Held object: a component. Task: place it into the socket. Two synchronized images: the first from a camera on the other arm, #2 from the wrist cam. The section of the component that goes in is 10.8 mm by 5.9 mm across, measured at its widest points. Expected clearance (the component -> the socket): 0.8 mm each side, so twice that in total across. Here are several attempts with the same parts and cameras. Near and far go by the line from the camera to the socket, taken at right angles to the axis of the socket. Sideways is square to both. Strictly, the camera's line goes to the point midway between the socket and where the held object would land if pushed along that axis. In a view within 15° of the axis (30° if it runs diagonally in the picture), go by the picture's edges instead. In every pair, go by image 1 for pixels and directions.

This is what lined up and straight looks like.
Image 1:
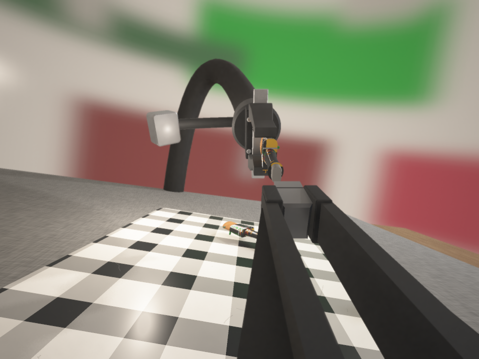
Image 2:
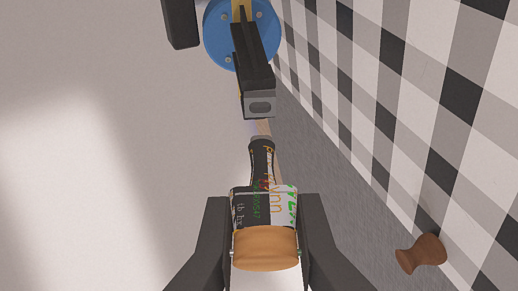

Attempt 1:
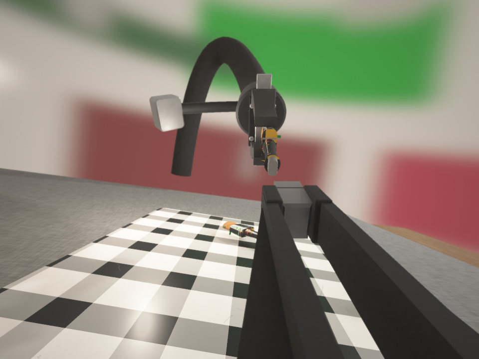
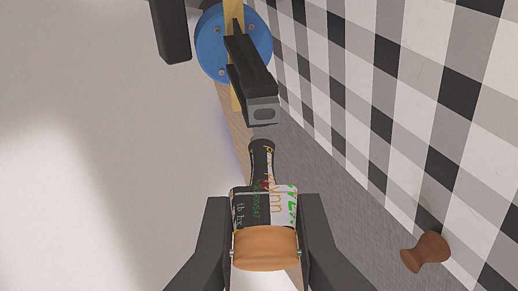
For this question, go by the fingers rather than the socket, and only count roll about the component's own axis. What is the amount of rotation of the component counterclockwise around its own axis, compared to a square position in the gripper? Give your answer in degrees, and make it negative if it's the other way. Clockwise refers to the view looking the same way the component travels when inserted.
0

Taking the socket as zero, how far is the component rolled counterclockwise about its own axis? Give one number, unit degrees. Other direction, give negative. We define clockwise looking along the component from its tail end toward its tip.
0

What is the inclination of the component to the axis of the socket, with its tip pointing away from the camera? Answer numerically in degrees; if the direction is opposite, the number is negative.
3

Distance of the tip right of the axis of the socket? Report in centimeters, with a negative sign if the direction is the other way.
-0.08

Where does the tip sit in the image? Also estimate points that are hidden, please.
(273, 168)

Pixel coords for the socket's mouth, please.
(285, 197)

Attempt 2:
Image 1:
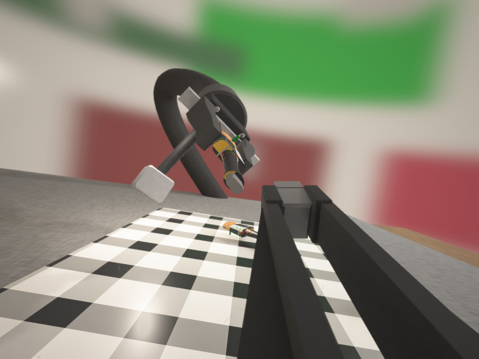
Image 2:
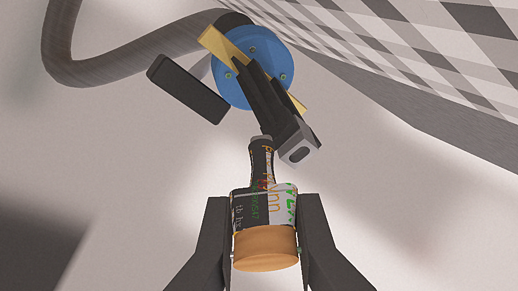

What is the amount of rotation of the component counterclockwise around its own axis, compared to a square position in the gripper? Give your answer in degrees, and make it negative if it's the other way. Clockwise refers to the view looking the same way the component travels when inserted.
7

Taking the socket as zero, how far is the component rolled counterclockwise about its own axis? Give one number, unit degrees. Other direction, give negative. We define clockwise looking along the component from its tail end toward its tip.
-36

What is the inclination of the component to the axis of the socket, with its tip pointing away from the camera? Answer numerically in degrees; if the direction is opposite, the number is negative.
6

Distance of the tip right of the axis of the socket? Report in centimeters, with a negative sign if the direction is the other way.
-2.46

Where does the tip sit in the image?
(234, 186)

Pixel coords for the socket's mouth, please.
(285, 197)

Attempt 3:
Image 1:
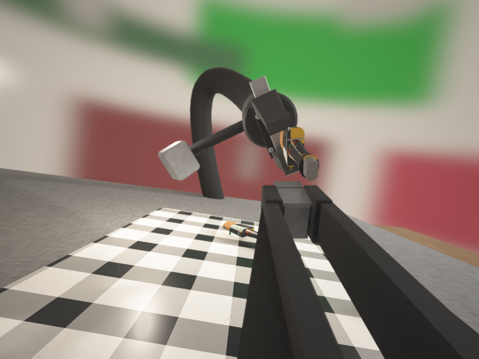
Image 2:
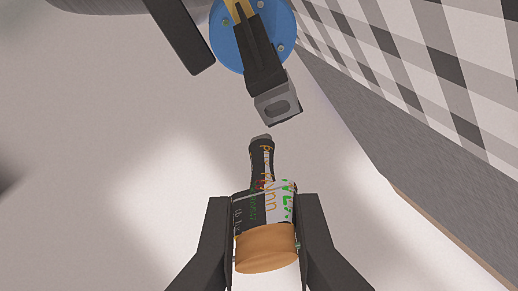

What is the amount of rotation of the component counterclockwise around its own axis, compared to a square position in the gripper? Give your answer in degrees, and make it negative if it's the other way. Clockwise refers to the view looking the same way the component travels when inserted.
19

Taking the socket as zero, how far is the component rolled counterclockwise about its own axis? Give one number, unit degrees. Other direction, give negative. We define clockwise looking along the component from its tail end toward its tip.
-5

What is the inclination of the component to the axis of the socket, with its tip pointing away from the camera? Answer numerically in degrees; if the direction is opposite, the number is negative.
0

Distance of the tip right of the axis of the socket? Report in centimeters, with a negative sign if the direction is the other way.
1.78

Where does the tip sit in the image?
(312, 170)

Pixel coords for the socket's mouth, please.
(285, 197)
